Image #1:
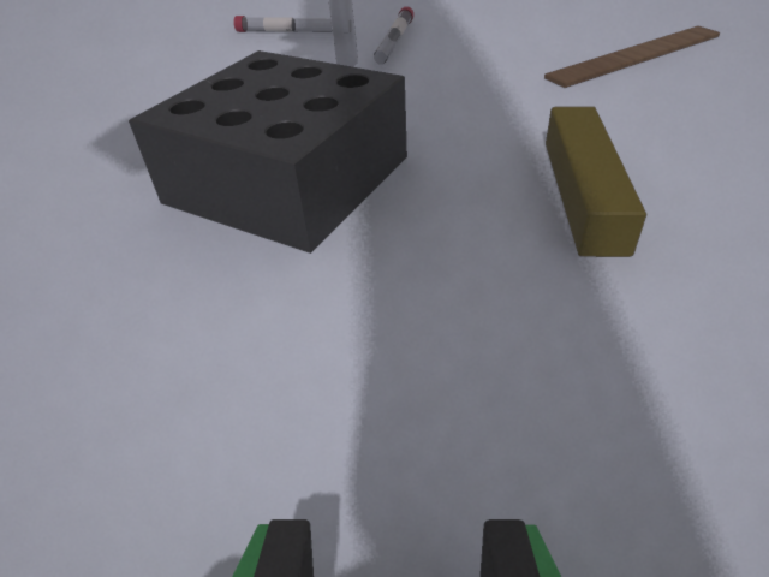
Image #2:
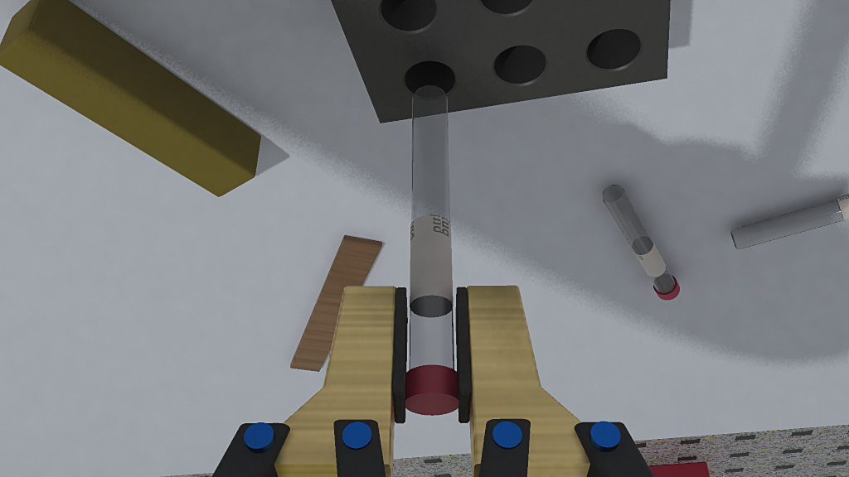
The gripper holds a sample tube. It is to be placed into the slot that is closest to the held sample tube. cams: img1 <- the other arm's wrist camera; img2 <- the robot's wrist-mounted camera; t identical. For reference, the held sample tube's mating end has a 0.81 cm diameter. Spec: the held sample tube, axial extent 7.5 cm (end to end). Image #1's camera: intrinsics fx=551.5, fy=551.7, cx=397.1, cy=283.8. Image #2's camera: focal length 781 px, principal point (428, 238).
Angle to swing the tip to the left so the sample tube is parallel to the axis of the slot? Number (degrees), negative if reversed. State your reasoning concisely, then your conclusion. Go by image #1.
Tip at (347, 63)
10 mm back along its center line: (344, 34)
If it were straight, that would be at (344, 34)
The difference has a component of 0.5 px to the left
At about 2.85 px/mm, that's 0.5 / 2.85 = 0.2 mm
Its rear end leans asin(0.2 / 10) = 1° that way, so its tip points to the right
=> +1
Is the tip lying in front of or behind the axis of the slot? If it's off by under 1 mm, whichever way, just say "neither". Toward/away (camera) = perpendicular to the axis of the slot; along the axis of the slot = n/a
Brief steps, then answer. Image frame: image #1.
Image #1: tip at (347, 63), slot at (352, 80)
Image #2: tip at (429, 96), slot at (430, 81)
Let g be the gap along the axis, d the offset away from image #1's camera, and s the offset to the right in image #1
s ≈ -1.3 mm
In image #1 it looks 6.0 mm out along the axis: 0.93 g + 0.37 d = 6.0
In image #2 it looks -0.1 mm across the axis (right is positive): 0.72 d - 0.7 s = -0.1
Solving: g = 7.0 mm, d = -1.4 mm
=> in front
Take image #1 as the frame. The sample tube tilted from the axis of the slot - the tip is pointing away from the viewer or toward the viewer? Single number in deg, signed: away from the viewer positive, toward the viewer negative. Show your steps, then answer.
If it were straight, the sample tube would be seen about 70° from end-on
It's seen about 69° from end-on
Its rear end leans 70 - 69 = 1° toward the viewer, so its tip points away from the viewer
=> +1
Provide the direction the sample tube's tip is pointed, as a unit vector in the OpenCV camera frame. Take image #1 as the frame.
[0.05, 0.72, 0.69]
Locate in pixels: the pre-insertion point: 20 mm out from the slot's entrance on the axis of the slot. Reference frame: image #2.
(430, 145)
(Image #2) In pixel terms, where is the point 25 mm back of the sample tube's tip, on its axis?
(430, 180)
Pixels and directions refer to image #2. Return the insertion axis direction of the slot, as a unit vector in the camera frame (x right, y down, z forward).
[0.00, -0.83, 0.56]
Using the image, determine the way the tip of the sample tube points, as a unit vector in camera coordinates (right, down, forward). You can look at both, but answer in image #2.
[0.00, -0.81, 0.58]
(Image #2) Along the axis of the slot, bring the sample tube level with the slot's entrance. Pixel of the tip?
(429, 75)
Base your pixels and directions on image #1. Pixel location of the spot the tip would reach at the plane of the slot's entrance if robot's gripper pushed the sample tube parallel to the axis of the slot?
(349, 82)
